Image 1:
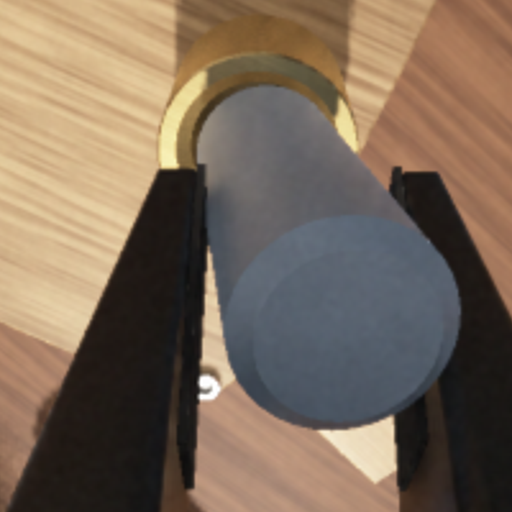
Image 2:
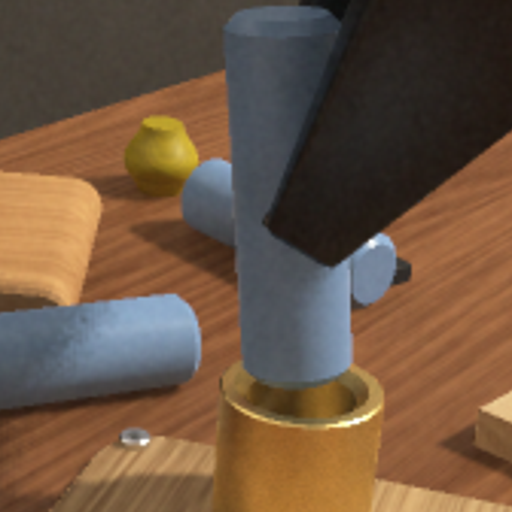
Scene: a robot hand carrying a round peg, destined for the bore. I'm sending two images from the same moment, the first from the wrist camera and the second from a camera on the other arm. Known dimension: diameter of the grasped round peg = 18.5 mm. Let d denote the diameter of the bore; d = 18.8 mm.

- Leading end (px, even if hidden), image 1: (264, 150)
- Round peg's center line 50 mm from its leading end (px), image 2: (285, 75)
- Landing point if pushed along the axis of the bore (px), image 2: (296, 384)
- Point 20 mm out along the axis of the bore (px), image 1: (256, 208)

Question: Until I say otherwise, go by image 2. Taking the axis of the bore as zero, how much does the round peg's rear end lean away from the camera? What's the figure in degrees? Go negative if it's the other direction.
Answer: +5

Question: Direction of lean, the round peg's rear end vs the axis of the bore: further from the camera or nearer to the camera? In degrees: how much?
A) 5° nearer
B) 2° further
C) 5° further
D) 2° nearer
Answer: C
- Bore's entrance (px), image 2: (302, 386)
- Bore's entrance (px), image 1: (257, 151)
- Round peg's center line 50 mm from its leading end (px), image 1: (328, 292)
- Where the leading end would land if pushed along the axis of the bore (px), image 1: (264, 145)
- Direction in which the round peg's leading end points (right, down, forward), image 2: [0.00, 0.90, 0.44]
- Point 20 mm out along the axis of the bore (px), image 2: (312, 278)
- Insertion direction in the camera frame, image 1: [0.01, -0.21, 0.98]

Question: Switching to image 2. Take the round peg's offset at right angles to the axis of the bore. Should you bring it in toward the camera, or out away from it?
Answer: In toward the camera

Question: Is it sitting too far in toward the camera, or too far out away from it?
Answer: Too far out away from it

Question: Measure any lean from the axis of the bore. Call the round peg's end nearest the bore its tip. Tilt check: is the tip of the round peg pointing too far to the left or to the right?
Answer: right

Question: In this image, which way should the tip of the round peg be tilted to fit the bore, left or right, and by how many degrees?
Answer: Left, 7 degrees
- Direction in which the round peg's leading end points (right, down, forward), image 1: [-0.09, -0.11, 0.99]
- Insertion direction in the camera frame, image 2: [-0.12, 0.85, 0.51]
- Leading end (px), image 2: (297, 373)
